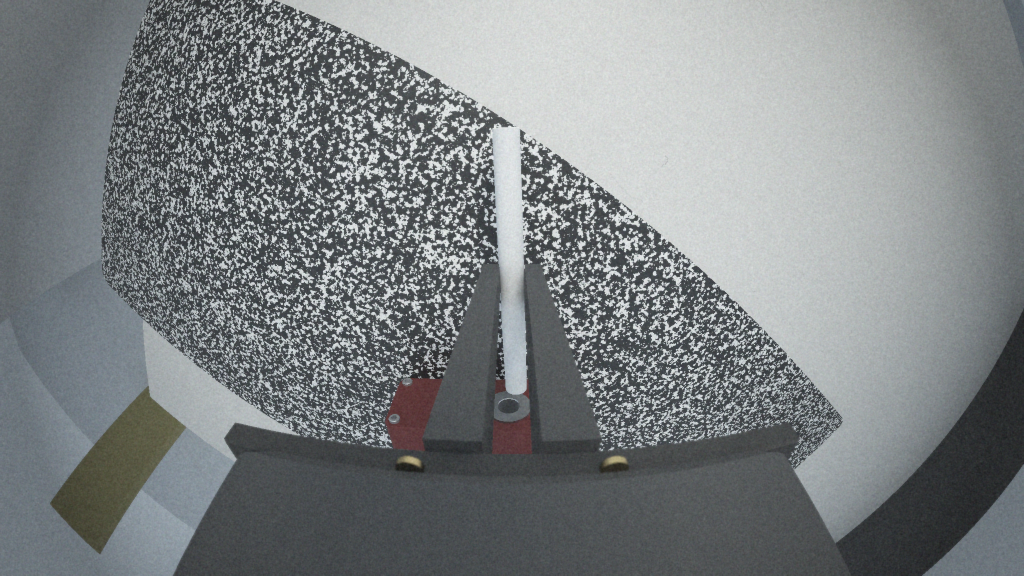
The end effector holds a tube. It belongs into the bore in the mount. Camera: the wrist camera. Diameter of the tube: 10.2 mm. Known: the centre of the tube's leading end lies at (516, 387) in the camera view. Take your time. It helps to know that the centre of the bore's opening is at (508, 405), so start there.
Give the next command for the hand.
Move the tube 4 mm left and 3 mm farther from the camera. Then push it straight in.
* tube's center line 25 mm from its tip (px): (514, 345)
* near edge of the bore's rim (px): (508, 413)
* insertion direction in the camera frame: [0.01, 0.91, 0.42]
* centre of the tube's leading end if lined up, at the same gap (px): (508, 383)
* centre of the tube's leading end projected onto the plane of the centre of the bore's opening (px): (516, 409)
